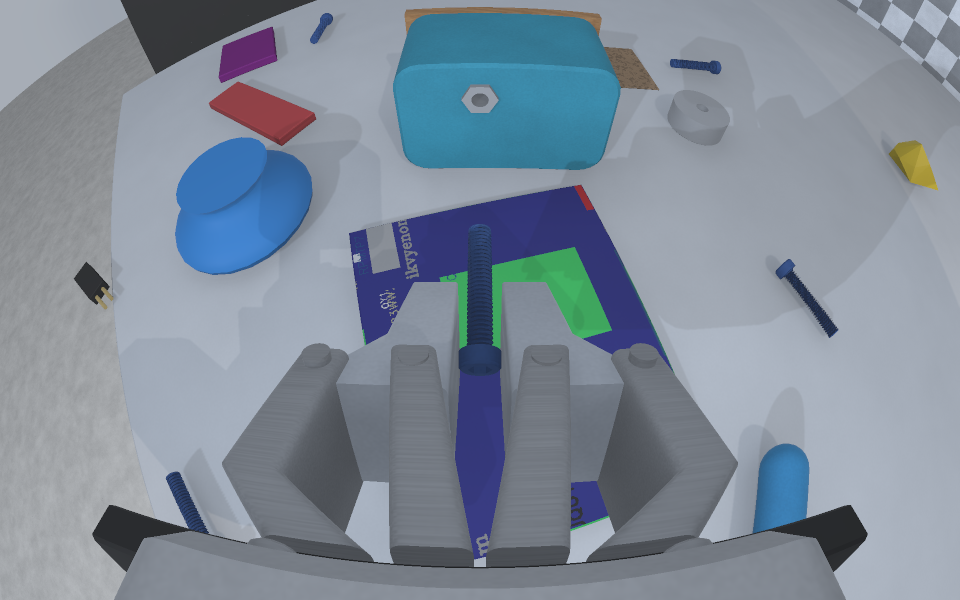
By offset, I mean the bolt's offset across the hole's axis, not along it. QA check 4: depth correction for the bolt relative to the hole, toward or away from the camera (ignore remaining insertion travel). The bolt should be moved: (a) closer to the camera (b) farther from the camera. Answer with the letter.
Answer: b

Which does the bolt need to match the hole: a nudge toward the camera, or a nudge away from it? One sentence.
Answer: It needs a nudge away from the camera.

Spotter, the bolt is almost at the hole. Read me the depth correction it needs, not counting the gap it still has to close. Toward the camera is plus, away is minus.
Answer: -5.4 mm
